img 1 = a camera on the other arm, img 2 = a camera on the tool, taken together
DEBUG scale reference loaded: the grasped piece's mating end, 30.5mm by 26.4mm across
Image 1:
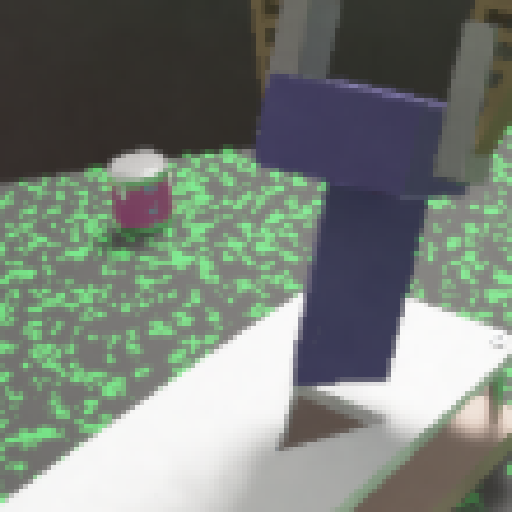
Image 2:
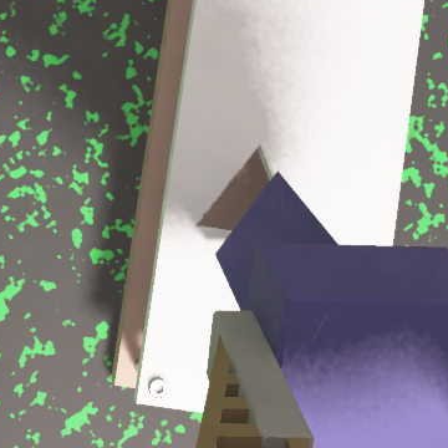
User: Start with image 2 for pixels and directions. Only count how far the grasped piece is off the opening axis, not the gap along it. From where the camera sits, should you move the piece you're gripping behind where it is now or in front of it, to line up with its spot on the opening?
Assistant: In front
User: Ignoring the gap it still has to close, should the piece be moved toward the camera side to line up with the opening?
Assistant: Yes
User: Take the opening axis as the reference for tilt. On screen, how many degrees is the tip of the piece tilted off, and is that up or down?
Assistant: 22°, up
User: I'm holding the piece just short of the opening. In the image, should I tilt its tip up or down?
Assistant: Down
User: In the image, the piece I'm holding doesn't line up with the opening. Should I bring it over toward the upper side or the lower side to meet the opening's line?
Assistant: upper
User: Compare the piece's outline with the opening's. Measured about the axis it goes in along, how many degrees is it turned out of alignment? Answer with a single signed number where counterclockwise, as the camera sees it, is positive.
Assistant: +8 degrees
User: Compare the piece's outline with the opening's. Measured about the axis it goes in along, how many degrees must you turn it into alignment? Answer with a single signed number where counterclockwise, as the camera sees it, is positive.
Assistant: -8 degrees
